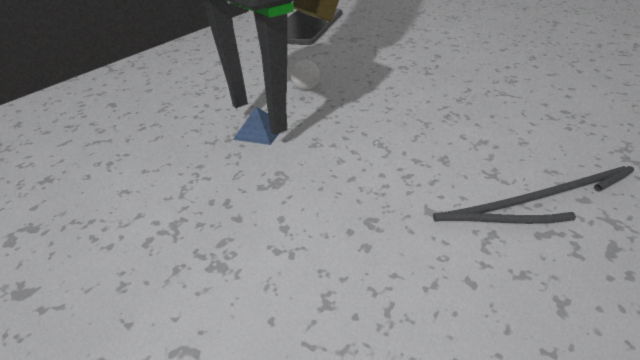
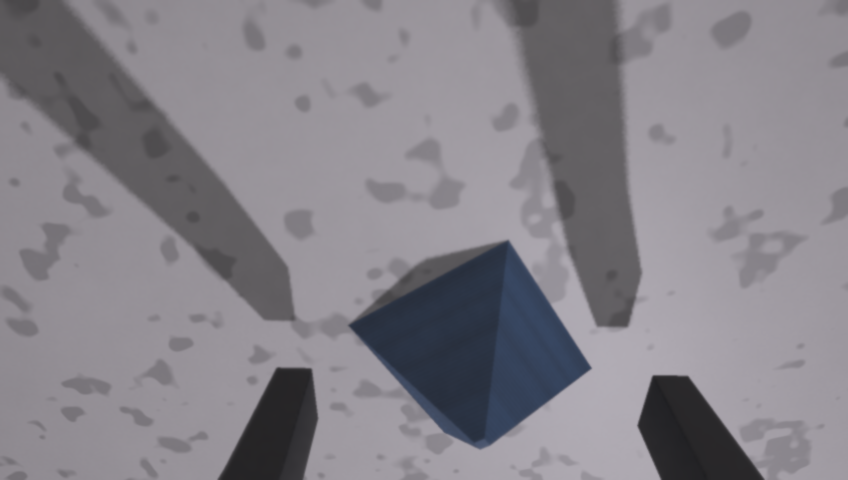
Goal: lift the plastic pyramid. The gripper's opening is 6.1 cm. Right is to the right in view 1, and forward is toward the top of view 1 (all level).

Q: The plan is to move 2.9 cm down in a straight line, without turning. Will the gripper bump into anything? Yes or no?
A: Yes
